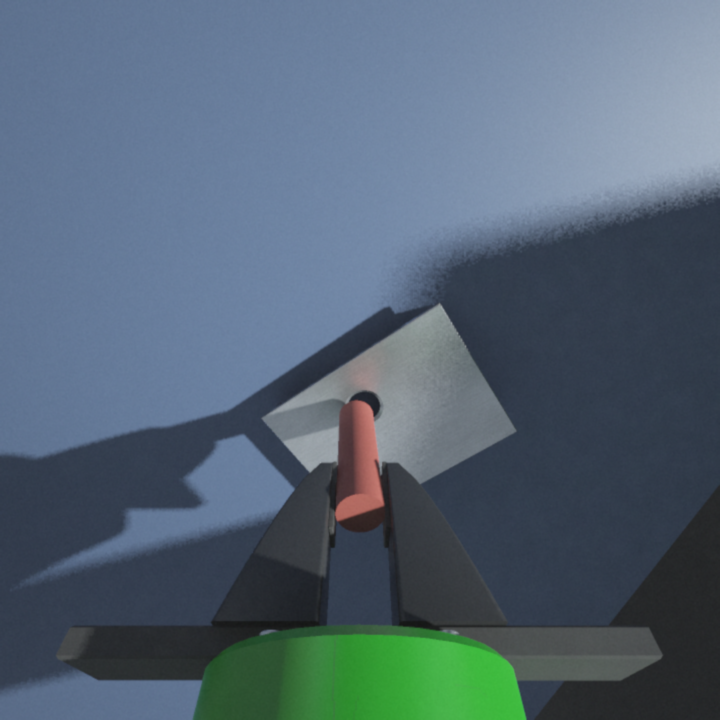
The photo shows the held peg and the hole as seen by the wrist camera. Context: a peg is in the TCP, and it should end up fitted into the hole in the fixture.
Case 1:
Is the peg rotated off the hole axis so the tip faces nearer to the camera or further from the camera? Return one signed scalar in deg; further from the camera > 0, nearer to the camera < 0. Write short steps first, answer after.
If it were straight, the peg would be seen about 30° from end-on
It's seen about 30° from end-on
Its back end leans 30 - 30 = 0°
Final answer: 0
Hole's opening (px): (364, 407)
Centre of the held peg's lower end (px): (356, 415)
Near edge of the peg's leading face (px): (355, 400)
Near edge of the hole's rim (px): (363, 392)
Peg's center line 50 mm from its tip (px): (359, 499)
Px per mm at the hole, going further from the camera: 2.0
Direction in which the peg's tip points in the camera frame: [-0.03, -0.37, 0.93]
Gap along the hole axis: 7.3 mm
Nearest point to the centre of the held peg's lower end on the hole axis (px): (364, 415)
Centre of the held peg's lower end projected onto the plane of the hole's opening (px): (355, 407)
